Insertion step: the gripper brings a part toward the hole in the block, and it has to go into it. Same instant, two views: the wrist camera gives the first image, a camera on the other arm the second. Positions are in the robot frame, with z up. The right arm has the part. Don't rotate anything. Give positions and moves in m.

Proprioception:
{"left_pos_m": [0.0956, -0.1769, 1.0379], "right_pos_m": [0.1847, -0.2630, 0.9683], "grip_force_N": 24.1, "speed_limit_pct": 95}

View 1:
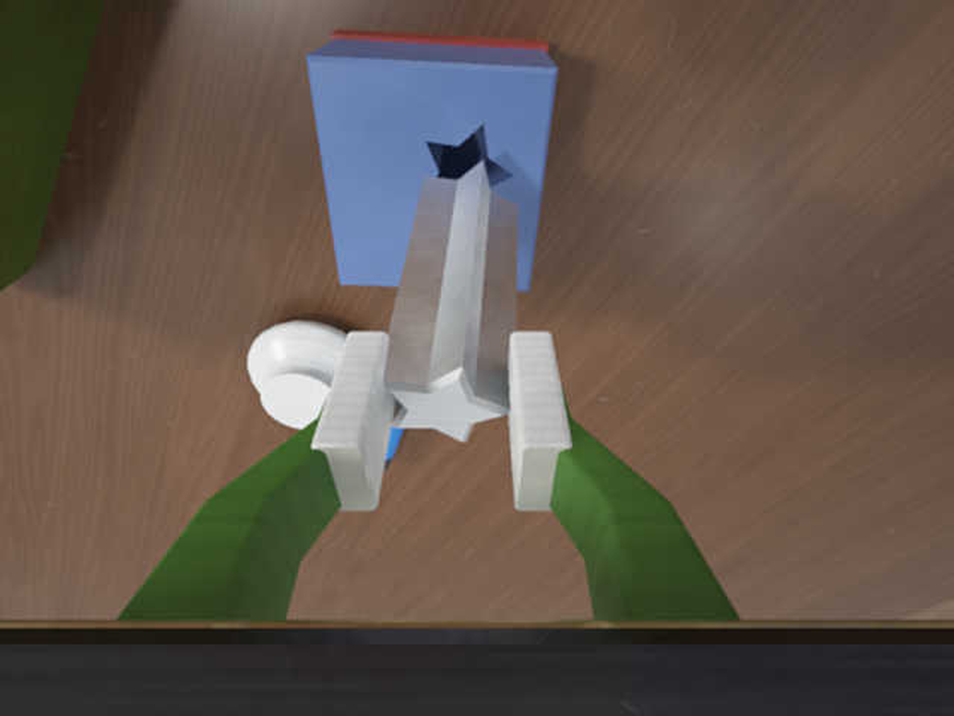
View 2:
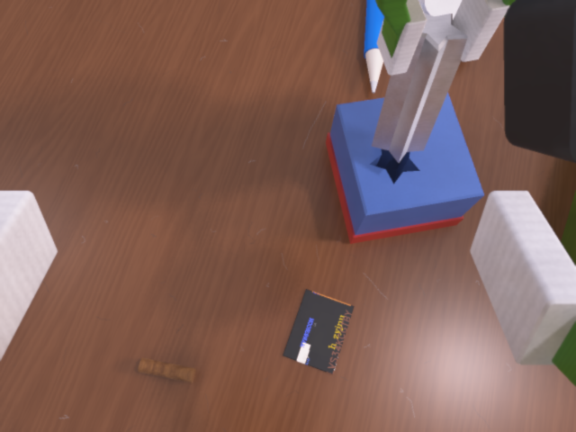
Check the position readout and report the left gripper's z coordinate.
1.0379 m
